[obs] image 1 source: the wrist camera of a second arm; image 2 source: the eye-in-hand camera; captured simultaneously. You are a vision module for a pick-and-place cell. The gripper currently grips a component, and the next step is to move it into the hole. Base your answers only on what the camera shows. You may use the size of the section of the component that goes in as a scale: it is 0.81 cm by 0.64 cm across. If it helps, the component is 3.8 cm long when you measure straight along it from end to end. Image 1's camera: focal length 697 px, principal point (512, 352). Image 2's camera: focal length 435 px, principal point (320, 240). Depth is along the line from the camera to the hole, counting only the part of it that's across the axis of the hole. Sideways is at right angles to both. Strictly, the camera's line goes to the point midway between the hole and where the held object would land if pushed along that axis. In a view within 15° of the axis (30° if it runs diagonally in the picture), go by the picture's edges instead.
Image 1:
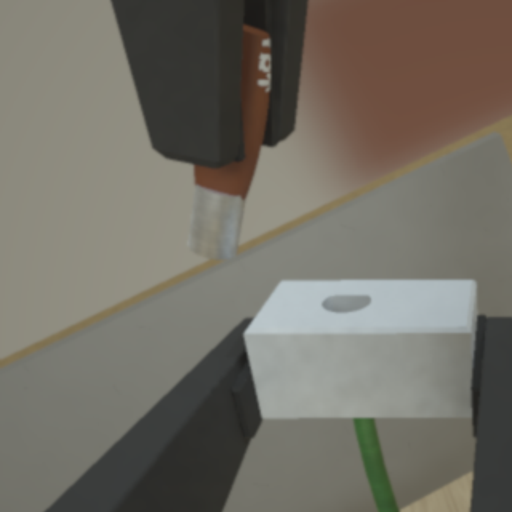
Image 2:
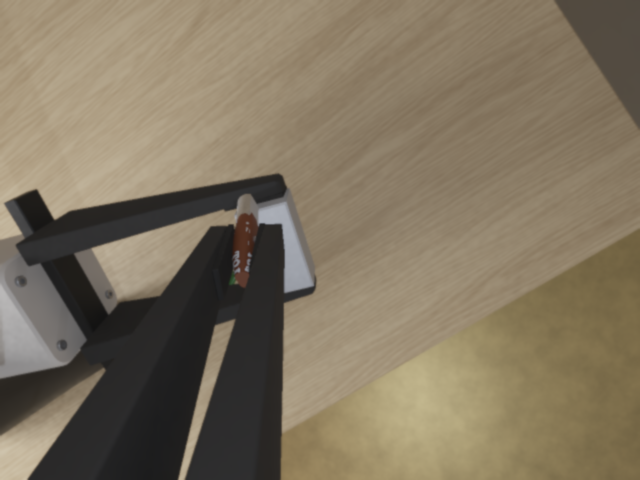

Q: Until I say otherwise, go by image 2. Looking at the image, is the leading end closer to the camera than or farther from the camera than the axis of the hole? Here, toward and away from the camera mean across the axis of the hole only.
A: Closer

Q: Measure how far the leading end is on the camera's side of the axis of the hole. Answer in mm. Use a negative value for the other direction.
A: 18

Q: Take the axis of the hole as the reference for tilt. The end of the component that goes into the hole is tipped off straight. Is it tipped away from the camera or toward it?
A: toward

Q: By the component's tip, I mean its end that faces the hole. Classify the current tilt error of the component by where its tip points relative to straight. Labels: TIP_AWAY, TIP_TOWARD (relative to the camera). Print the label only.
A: TIP_TOWARD

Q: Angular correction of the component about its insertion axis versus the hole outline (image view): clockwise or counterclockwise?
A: clockwise

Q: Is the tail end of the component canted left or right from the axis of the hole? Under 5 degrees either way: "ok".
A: Right

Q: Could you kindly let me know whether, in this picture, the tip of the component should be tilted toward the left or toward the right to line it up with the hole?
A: The tip should be tilted toward the right.

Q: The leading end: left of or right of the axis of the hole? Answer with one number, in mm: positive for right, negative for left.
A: -14

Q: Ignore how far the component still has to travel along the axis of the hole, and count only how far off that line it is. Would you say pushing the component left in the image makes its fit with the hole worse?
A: Yes

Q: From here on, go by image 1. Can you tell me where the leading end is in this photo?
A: (212, 249)

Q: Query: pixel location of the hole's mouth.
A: (346, 301)

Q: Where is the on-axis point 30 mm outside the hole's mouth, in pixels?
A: (324, 137)

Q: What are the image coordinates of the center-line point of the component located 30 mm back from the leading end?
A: (237, 80)

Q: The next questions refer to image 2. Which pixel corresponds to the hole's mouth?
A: (272, 244)

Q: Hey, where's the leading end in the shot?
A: (249, 202)

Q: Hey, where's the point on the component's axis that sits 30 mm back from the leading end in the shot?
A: (245, 261)

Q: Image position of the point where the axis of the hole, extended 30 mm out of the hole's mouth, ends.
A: (262, 280)

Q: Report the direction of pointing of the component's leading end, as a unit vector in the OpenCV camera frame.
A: [-0.09, -0.68, 0.73]

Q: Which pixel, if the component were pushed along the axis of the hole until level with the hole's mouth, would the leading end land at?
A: (253, 193)

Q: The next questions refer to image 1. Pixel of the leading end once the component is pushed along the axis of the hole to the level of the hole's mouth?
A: (225, 303)
